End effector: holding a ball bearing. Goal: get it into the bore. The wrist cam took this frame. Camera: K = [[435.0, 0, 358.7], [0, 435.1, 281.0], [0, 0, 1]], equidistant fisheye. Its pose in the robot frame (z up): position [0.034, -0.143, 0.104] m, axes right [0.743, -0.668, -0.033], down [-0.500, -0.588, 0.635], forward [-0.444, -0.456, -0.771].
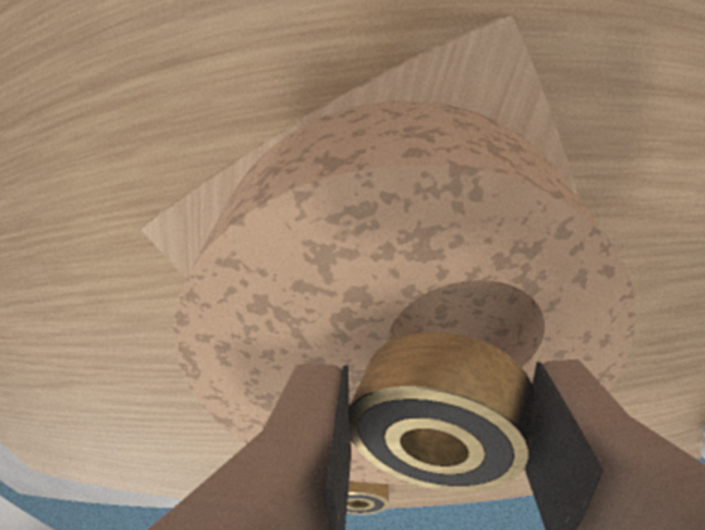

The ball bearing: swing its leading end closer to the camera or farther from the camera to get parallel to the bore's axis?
Closer
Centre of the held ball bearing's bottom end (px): [448, 395]

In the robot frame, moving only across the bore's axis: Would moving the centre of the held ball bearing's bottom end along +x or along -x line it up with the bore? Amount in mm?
+x, 5.1 mm
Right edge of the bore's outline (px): [544, 327]

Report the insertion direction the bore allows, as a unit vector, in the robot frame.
[0.00, 0.00, -1.00]

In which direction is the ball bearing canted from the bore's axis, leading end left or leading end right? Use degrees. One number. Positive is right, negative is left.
+17
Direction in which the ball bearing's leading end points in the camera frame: [0.33, -0.59, 0.74]
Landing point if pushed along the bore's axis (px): [442, 347]

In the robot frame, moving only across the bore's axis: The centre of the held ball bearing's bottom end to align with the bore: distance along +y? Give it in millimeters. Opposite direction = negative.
-2.3
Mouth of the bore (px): [467, 342]

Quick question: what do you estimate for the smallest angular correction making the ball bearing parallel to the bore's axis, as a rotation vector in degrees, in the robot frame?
[12, 13, 0]
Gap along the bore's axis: 12.8 mm
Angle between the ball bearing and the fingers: 25°
